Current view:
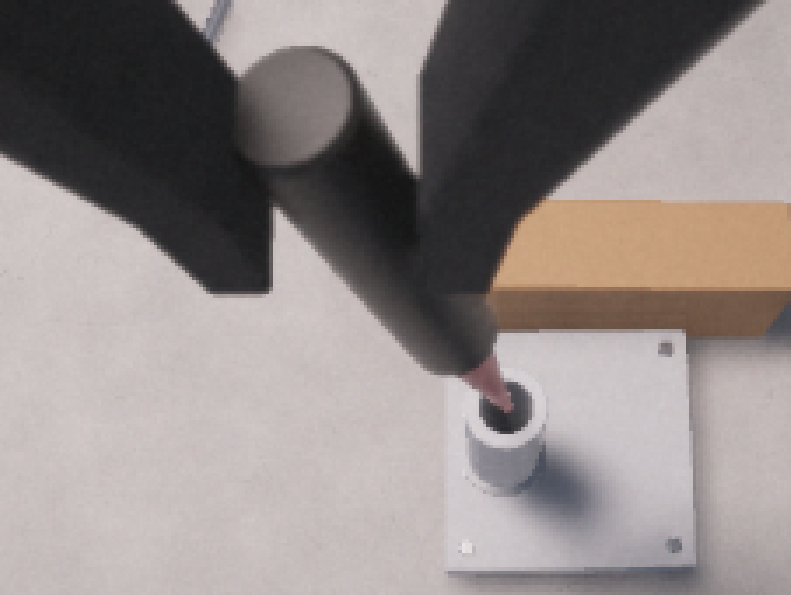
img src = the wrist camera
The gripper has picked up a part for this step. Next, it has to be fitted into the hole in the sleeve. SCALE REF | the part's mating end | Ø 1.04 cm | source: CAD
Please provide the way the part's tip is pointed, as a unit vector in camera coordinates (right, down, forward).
[0.20, 0.31, 0.93]
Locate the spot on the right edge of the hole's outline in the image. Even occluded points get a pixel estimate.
(534, 406)
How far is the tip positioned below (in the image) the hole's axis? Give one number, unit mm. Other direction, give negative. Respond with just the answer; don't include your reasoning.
3.5
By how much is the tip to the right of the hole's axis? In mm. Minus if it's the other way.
-0.1
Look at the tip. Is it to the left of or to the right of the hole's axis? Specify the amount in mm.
0.1 mm left
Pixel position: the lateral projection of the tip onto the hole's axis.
(507, 388)
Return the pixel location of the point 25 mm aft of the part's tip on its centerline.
(484, 374)
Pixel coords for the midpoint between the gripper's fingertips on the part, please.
(348, 227)
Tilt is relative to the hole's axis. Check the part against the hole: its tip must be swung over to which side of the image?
Left
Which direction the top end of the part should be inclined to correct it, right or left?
It should be inclined to the right.
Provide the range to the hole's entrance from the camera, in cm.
24.9 cm
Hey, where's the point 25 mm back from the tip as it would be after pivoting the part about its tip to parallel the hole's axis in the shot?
(509, 374)
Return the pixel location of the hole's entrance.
(506, 406)
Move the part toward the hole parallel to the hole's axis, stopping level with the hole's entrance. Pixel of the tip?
(506, 423)
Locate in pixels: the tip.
(507, 406)
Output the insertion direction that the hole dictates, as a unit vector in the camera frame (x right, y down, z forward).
[0.02, 0.31, 0.95]
